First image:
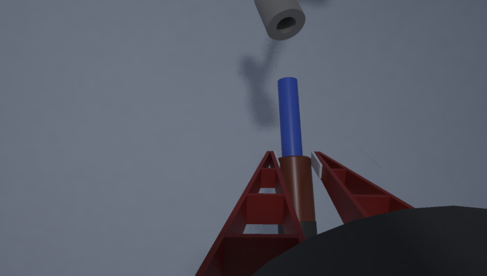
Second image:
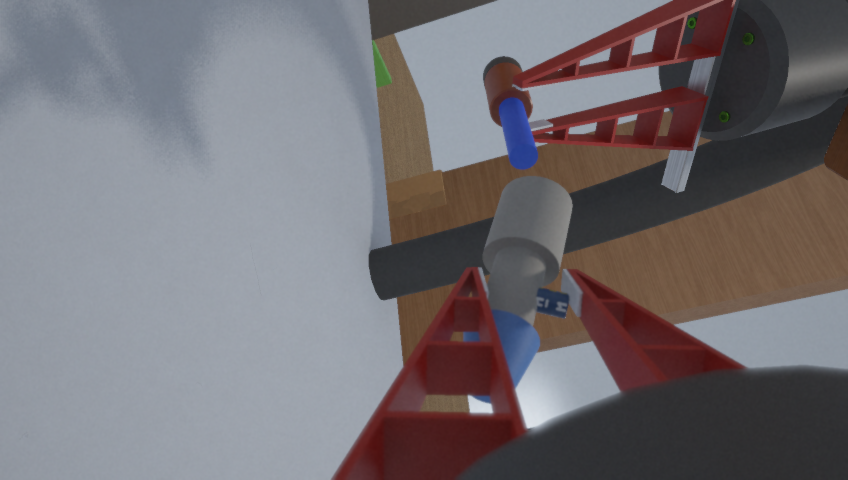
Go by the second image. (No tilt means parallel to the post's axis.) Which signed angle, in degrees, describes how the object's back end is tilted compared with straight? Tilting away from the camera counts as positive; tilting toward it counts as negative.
+7.3°
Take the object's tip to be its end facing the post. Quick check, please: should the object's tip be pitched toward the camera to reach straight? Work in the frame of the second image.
No
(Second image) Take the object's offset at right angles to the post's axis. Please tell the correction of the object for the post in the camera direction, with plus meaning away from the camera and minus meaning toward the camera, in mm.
+1.3 mm
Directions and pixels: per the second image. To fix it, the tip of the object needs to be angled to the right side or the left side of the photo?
It needs to be angled to the left side.
